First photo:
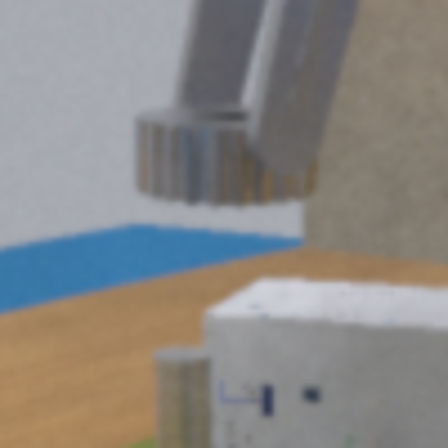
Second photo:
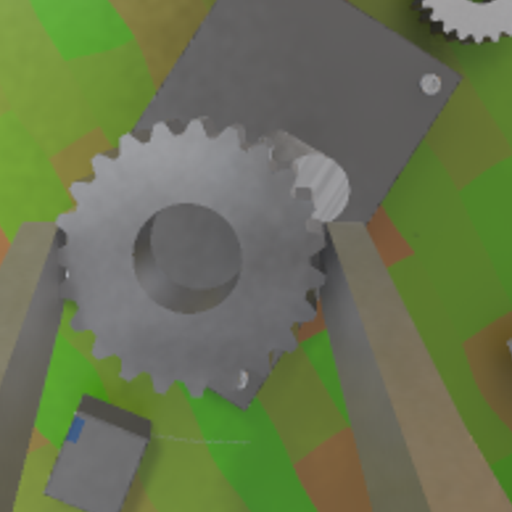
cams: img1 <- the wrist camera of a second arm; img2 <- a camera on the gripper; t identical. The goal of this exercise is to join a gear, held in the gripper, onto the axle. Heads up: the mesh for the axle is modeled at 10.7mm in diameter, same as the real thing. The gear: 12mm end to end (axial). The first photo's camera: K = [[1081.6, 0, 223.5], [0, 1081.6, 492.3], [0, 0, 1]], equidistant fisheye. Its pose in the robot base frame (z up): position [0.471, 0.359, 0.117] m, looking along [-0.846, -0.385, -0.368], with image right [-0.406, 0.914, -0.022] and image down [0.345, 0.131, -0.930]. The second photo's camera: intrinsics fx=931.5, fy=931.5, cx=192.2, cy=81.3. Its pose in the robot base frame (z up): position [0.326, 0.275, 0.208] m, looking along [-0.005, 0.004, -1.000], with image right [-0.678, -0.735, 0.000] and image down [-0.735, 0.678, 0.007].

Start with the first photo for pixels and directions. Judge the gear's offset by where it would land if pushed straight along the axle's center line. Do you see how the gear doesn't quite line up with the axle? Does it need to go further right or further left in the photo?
It needs to go further left.
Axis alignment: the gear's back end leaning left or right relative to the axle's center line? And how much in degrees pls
2° right
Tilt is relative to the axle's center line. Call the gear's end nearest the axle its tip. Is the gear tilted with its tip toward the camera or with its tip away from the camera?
It's tilted 7° with its tip away from the camera.
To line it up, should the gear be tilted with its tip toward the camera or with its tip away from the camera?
Tilt it 7° with its tip toward the camera.
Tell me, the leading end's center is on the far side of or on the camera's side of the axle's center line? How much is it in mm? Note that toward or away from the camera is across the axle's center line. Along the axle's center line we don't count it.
15 mm to the camera's side
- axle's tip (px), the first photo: (182, 353)
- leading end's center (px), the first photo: (226, 187)
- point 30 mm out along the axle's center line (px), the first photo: (176, 188)
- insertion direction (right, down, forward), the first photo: [0.02, 0.93, 0.37]
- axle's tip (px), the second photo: (313, 189)
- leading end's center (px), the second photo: (199, 240)
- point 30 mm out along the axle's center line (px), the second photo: (346, 221)
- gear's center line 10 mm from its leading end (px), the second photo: (189, 255)
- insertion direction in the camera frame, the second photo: [0.00, -0.01, 1.00]
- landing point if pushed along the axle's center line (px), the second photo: (197, 203)
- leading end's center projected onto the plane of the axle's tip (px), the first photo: (230, 374)
